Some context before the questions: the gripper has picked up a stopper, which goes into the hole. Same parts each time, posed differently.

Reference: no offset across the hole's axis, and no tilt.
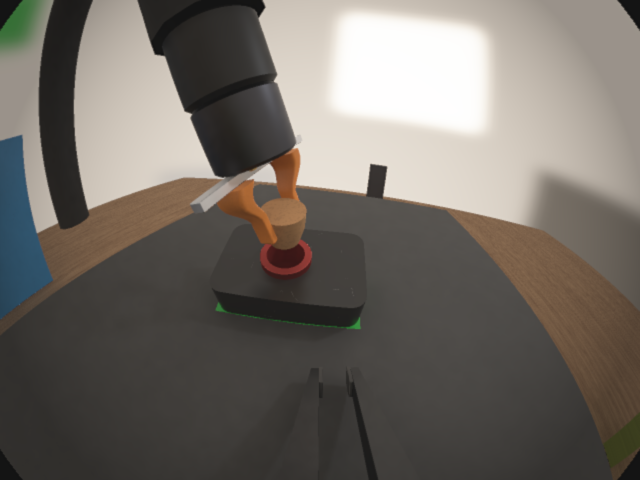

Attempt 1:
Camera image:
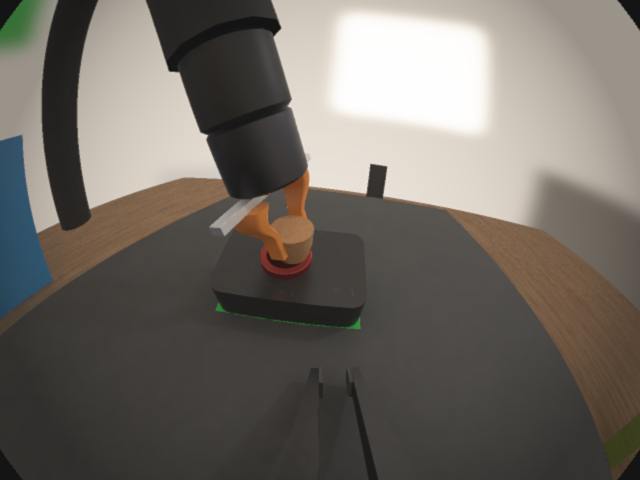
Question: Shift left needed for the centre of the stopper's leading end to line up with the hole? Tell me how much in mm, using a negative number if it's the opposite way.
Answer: 6.1

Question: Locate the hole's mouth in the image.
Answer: (285, 253)

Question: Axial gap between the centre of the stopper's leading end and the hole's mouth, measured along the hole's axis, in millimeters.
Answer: 0.4 mm

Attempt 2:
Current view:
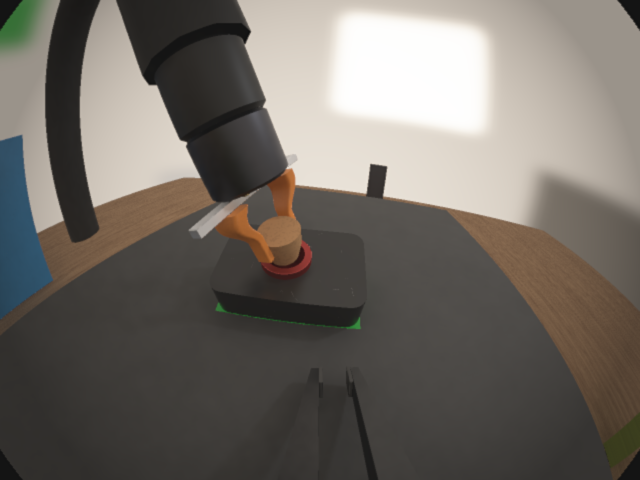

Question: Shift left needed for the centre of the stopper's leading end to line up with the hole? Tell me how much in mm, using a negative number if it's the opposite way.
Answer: -1.1

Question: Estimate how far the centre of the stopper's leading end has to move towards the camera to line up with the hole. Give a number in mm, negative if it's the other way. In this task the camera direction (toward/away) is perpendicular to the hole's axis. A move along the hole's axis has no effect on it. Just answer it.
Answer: -1.8

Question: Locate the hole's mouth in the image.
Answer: (285, 253)

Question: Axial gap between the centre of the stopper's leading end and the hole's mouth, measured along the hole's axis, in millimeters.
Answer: 1.5 mm

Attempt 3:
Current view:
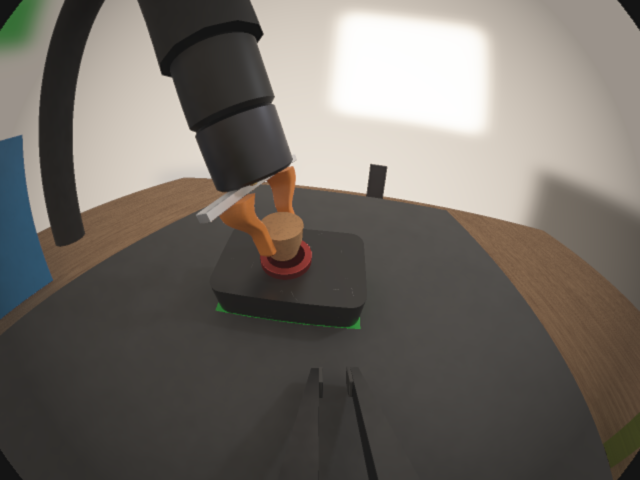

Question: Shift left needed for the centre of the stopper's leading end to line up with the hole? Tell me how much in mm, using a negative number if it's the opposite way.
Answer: -1.8

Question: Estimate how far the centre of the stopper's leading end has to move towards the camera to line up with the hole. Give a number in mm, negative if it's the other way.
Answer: 1.4

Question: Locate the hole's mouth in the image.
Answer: (285, 253)

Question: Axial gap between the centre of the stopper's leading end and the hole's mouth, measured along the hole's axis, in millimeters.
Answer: 2.9 mm

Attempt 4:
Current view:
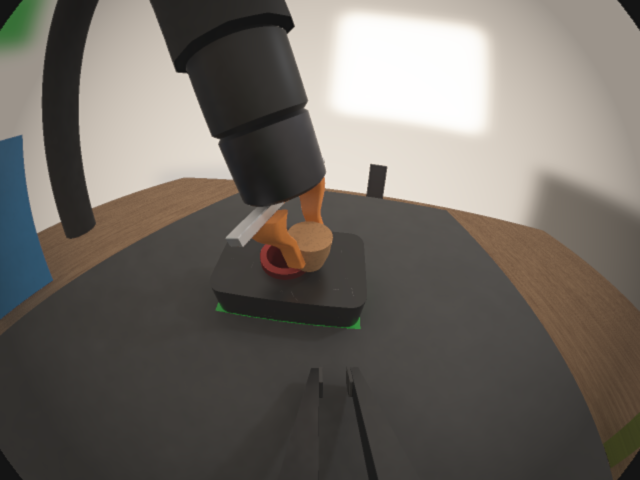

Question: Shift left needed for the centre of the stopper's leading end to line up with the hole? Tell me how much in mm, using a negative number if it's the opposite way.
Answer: 18.0

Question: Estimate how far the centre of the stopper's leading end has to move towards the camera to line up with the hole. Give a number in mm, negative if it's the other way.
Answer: -8.5

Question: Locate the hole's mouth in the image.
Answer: (285, 253)

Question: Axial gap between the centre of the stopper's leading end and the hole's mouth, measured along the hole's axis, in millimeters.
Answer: 0.9 mm

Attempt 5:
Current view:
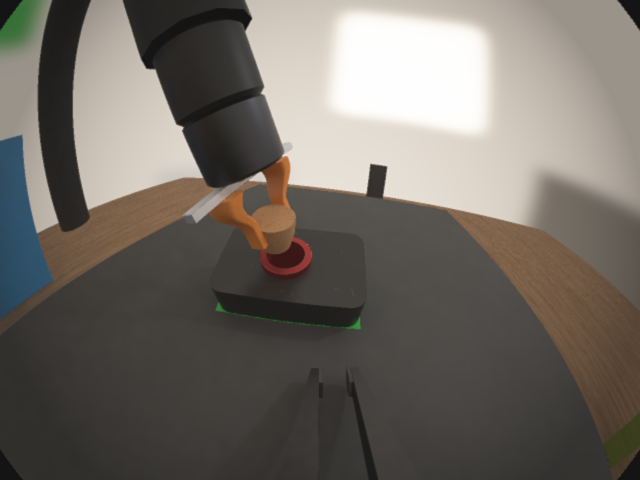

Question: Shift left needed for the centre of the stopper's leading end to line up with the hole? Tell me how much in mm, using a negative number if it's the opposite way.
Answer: -6.9

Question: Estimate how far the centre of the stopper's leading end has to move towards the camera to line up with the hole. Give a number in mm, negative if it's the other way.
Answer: 3.3

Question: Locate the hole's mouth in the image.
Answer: (285, 253)

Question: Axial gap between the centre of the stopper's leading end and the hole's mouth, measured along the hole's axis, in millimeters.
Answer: 8.9 mm

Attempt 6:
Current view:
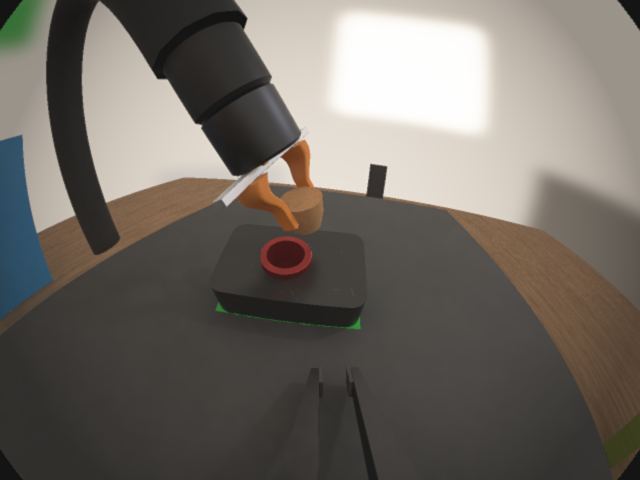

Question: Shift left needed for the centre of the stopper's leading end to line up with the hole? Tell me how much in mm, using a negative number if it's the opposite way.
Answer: 17.1

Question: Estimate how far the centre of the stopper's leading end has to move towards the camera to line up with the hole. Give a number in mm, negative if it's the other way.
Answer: 14.5

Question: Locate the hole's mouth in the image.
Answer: (285, 253)

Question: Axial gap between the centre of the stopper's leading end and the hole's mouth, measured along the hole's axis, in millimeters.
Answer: 17.2 mm

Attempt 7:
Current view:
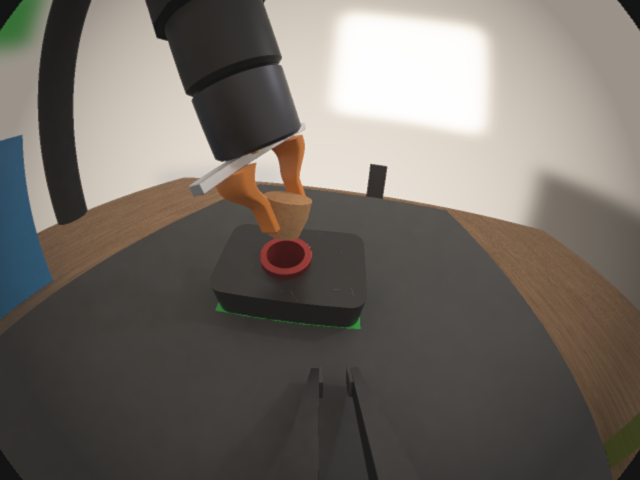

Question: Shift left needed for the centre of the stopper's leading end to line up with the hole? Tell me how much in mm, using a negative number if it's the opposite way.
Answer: -0.8

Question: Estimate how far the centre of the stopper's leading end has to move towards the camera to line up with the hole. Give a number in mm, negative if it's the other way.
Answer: -6.3

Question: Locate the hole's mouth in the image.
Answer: (285, 253)

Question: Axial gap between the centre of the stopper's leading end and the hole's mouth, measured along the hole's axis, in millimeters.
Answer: 27.5 mm
